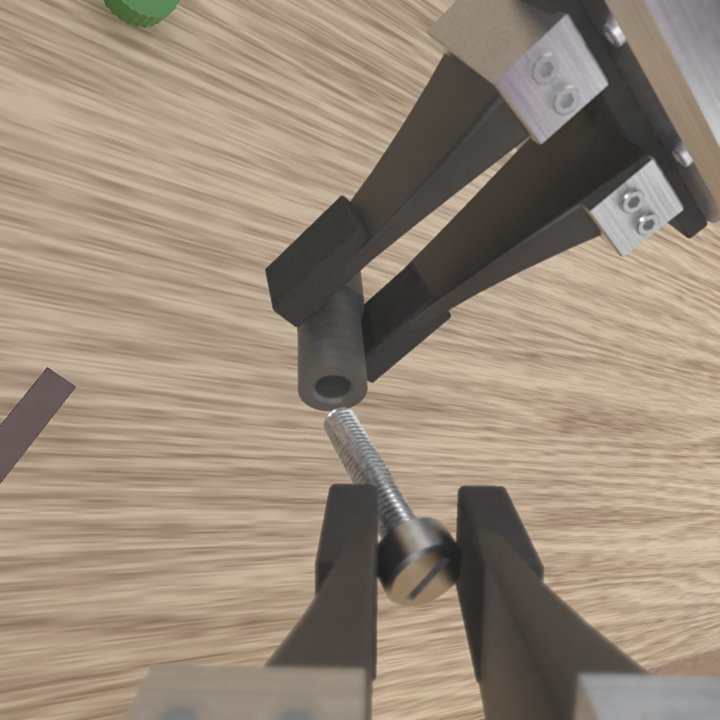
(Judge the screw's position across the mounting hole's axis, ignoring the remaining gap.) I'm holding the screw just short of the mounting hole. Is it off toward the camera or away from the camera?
It's off toward the camera.
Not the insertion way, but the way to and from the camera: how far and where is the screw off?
1 mm too close to the camera
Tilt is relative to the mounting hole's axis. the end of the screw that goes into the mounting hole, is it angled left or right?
left
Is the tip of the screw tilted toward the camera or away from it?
away
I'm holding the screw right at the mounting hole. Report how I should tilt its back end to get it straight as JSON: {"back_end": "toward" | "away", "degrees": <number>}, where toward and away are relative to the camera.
{"back_end": "away", "degrees": 12}
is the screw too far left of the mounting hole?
no
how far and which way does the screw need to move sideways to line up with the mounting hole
1 mm left
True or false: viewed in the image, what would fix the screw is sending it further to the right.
False
